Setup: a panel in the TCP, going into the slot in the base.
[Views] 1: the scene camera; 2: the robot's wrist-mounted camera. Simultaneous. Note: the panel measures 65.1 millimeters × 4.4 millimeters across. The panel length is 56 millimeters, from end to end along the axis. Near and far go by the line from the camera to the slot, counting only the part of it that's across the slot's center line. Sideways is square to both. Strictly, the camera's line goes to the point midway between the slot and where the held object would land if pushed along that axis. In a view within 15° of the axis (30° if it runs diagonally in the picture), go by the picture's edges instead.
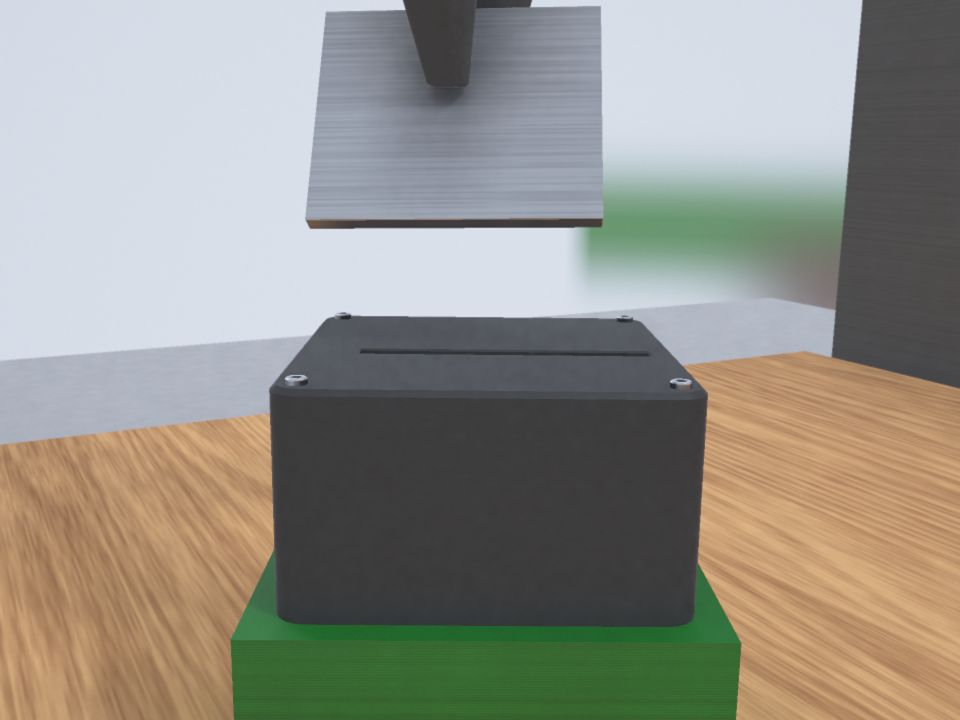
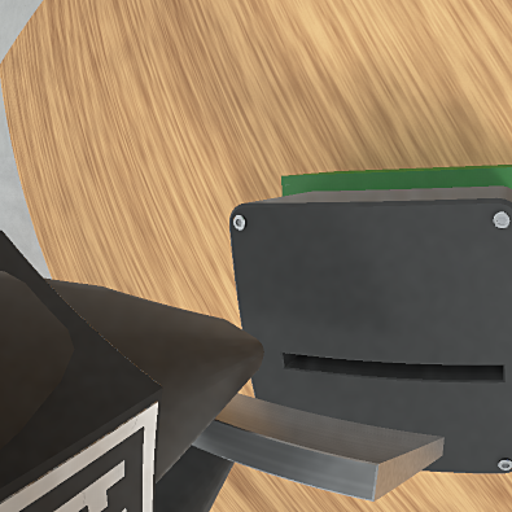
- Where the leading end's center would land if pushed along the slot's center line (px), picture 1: (452, 352)
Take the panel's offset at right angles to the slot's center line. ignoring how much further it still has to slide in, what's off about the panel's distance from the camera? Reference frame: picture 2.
it's too far
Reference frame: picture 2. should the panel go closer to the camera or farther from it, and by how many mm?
closer to the camera, 7.7 mm
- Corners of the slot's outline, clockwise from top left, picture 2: (281, 353), (503, 365), (503, 381), (284, 367)
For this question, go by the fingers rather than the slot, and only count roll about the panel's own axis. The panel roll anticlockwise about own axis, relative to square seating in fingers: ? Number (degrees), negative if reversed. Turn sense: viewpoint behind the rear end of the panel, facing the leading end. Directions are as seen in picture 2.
23
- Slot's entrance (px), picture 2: (385, 370)
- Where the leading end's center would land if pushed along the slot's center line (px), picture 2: (346, 370)
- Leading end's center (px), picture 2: (306, 420)
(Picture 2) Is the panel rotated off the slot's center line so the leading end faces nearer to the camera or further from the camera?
Further
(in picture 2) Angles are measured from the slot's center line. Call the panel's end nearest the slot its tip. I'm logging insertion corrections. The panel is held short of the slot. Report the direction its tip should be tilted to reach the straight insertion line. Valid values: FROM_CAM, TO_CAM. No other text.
TO_CAM
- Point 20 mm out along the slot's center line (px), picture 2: (364, 405)
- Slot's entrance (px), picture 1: (505, 352)
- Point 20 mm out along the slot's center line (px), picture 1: (506, 264)
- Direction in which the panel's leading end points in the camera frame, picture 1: [-0.03, 0.94, -0.34]
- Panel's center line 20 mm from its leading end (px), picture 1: (456, 144)
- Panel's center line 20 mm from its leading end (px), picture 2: (266, 419)
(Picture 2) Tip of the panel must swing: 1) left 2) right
1
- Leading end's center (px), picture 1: (453, 224)
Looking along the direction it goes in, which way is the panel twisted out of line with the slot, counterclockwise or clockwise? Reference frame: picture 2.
It's twisted 5° clockwise out of line.
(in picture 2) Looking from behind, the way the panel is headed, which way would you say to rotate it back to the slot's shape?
Counterclockwise.
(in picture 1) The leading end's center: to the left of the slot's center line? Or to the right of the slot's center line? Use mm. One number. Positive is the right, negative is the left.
-11.9
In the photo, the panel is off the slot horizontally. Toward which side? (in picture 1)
The left side
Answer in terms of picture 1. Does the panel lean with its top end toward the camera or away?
away
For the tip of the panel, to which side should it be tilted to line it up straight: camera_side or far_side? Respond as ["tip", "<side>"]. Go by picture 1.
["tip", "far_side"]
